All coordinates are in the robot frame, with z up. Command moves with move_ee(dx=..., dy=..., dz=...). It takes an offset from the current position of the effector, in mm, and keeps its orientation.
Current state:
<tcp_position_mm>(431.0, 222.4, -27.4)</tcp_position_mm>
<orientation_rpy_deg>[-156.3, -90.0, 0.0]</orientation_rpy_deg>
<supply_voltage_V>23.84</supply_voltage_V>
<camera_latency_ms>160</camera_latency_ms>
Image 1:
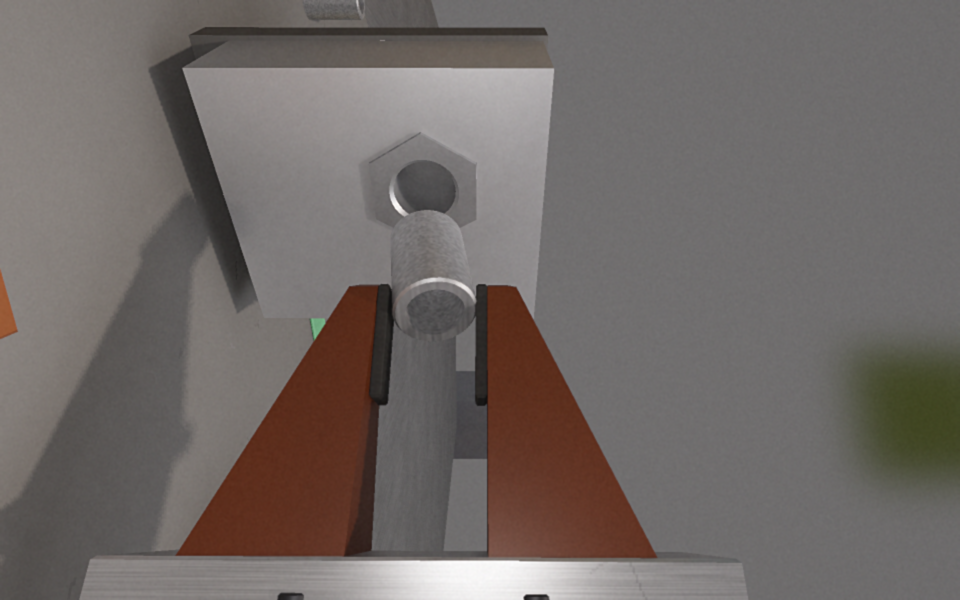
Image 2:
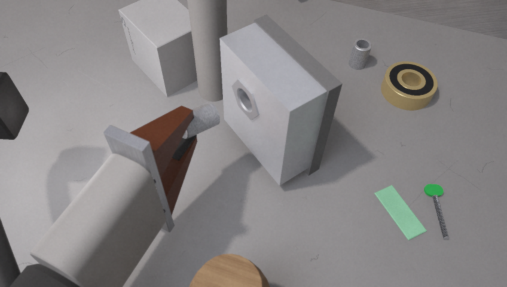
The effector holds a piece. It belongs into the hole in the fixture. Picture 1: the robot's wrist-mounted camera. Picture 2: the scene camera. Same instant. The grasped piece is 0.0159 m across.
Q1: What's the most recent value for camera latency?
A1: 160 ms
